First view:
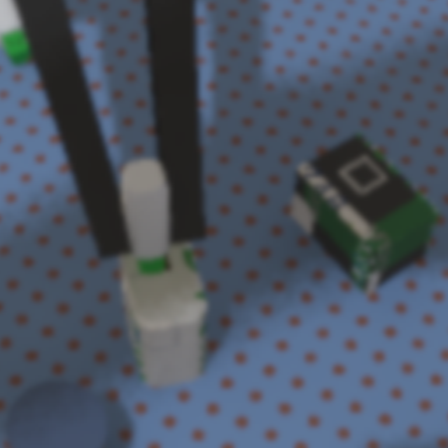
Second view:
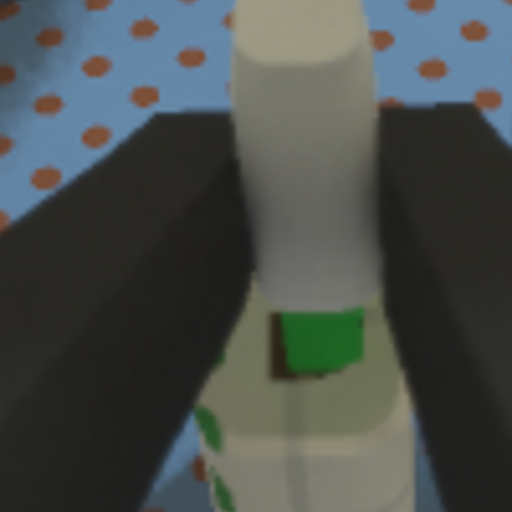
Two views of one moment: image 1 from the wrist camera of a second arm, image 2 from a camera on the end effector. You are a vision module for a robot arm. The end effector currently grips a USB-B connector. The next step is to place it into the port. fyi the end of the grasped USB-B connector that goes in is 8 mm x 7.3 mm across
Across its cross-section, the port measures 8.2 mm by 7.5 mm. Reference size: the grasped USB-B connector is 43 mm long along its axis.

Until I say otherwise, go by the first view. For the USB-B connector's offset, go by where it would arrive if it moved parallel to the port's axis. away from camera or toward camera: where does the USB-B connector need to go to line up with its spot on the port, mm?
away from camera, 1.0 mm
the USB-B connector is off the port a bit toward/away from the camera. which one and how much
toward, 1.0 mm
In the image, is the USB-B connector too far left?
Yes
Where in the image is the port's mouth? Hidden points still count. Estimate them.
(156, 261)
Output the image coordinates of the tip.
(150, 264)
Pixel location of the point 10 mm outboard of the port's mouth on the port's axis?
(155, 242)
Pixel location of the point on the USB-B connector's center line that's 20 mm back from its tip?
(147, 226)
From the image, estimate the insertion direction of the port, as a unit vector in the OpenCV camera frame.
[-0.03, 0.61, 0.79]
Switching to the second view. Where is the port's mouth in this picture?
(306, 345)
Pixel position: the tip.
(326, 338)
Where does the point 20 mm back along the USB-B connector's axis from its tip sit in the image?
(315, 209)
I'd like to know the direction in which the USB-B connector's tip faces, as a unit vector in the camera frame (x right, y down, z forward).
[0.04, 0.61, 0.79]
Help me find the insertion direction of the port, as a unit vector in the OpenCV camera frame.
[0.04, 0.61, 0.79]
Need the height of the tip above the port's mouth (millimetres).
0.1
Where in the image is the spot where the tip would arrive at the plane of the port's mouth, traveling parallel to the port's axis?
(326, 339)
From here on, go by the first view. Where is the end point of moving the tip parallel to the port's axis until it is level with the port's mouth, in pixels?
(150, 264)
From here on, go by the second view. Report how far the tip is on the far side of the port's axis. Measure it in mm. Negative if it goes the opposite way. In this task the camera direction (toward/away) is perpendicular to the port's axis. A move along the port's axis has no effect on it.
0.5
